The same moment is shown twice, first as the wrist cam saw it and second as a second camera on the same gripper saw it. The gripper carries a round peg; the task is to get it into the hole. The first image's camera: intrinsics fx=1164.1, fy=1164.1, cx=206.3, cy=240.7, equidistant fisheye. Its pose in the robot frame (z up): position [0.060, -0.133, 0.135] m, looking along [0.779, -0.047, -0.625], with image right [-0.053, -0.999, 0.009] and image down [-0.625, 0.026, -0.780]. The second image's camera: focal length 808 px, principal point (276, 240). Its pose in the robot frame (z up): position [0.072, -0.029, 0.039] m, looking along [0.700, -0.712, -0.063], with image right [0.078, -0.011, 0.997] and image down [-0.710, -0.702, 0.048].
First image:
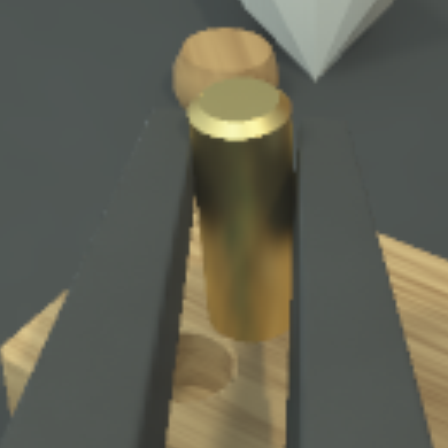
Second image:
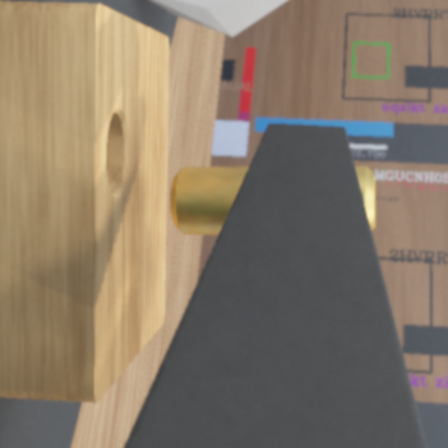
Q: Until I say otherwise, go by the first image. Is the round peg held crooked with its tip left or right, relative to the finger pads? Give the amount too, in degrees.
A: 5° right
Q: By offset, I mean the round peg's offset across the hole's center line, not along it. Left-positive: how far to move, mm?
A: 11.5 mm
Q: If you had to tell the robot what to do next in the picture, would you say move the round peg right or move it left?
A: I'd say move it left.
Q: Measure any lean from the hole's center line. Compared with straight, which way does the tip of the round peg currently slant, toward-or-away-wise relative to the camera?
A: Away from the camera
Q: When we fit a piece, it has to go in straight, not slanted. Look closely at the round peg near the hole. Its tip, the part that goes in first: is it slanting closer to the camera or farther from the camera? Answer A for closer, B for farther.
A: B
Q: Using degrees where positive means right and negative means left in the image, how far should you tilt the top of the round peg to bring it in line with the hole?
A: 5°
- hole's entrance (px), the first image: (183, 363)
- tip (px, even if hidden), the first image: (253, 317)
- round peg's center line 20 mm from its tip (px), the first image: (247, 224)
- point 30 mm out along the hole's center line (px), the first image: (183, 225)
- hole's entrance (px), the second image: (118, 153)
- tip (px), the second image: (177, 201)
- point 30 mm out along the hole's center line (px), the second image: (259, 159)
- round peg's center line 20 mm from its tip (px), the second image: (267, 200)
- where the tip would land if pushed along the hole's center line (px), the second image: (124, 198)
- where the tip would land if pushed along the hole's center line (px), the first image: (250, 367)
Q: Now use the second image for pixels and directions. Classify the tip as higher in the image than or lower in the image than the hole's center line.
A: lower
